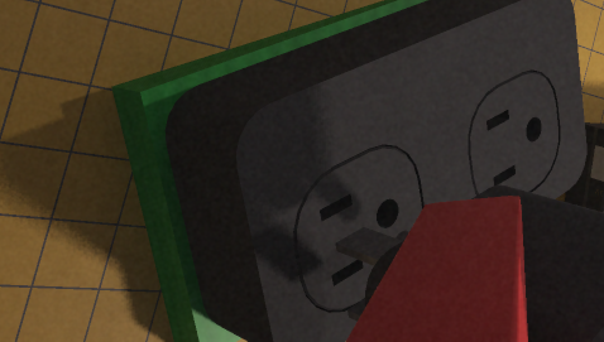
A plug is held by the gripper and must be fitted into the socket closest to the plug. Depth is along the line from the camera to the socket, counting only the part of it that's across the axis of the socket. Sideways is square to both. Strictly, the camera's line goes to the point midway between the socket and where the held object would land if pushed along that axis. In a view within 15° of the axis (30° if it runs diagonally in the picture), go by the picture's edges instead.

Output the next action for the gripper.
Move the plug 4 mm up in the image. Then guide it straight in.
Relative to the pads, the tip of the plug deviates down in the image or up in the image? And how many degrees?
0 degrees
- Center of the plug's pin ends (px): (377, 257)
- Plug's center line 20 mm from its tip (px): (460, 290)
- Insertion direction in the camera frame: [-0.75, -0.11, 0.65]
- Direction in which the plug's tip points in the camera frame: [-0.75, -0.11, 0.65]
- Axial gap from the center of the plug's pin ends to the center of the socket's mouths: 6 mm
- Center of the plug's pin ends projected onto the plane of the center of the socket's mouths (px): (353, 248)
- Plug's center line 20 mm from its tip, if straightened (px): (460, 290)
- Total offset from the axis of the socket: 4 mm
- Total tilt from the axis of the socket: 0 degrees
